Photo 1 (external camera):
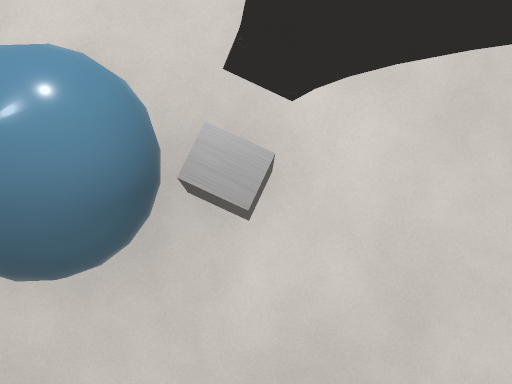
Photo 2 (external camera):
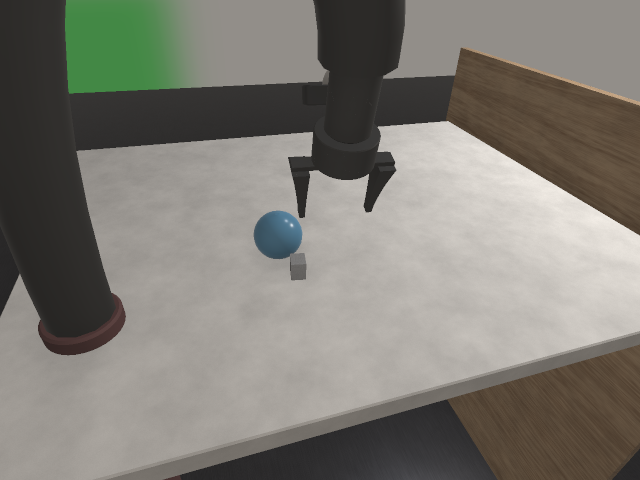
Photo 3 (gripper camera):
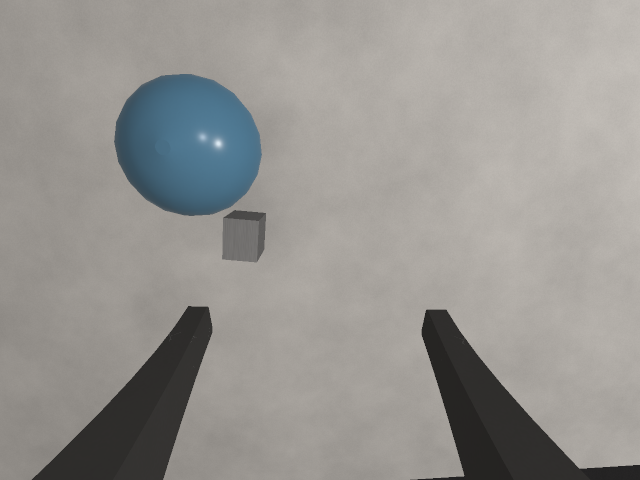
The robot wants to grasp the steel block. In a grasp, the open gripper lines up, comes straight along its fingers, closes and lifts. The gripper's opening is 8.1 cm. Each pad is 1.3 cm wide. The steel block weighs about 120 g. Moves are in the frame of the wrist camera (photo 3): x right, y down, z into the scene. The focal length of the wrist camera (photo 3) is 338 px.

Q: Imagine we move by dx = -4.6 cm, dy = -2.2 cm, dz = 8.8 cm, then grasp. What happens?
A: It's held firmly, and lifts cleanly.

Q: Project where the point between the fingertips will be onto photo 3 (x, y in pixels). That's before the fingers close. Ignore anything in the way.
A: (246, 252)

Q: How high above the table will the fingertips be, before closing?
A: 1.5 cm

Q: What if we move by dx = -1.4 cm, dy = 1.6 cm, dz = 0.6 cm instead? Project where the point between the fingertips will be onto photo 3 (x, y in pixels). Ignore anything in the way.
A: (281, 355)

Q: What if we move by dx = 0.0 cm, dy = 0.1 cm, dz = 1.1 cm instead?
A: (317, 314)
